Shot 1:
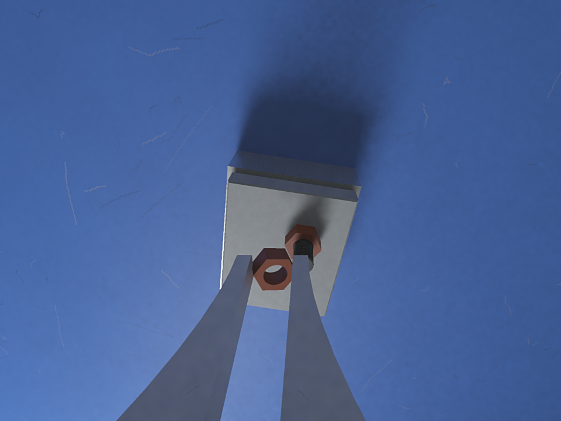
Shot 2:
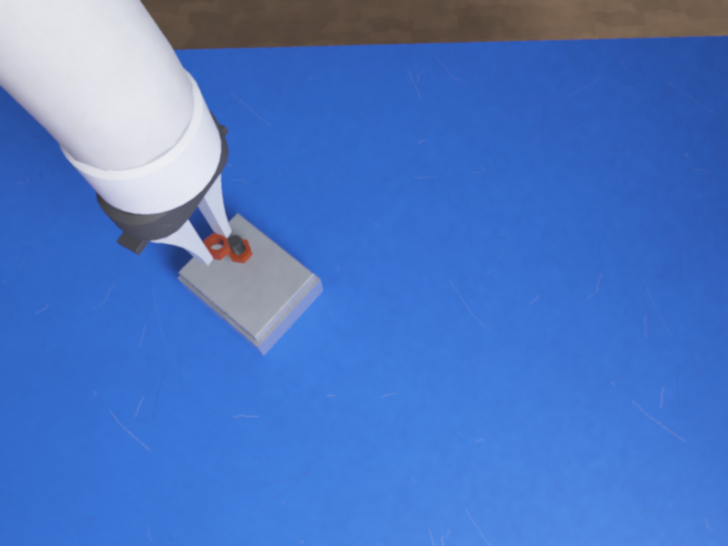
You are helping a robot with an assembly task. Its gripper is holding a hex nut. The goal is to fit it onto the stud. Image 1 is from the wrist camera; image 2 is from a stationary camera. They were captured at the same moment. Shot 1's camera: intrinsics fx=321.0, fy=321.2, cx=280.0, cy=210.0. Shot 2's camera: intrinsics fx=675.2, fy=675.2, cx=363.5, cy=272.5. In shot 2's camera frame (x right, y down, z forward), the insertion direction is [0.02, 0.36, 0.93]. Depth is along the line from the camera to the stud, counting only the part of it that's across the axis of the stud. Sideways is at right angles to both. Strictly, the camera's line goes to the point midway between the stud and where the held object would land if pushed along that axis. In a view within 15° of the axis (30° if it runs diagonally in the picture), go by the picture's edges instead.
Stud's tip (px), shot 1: (303, 265)
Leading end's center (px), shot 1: (272, 262)
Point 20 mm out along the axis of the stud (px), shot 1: (303, 296)
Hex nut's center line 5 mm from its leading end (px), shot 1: (274, 270)
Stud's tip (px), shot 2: (234, 240)
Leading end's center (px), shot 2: (217, 250)
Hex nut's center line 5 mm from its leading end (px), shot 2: (216, 246)
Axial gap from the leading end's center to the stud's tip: 5 mm
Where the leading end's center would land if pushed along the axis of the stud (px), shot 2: (218, 252)
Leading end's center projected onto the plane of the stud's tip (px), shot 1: (272, 256)
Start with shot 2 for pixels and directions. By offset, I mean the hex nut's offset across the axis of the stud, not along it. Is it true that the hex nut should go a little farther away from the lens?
Yes
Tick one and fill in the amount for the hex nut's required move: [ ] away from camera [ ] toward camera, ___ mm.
Away from camera, 3 mm
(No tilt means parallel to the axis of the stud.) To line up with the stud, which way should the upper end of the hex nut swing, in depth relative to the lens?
Toward the lens
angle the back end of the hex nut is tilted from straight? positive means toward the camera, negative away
-8°
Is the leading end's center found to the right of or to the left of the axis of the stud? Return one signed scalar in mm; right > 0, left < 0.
-14
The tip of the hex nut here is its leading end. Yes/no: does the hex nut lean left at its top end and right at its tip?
no
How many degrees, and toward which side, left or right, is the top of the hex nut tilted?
12 degrees, right
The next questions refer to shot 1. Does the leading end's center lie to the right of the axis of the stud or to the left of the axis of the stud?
Left
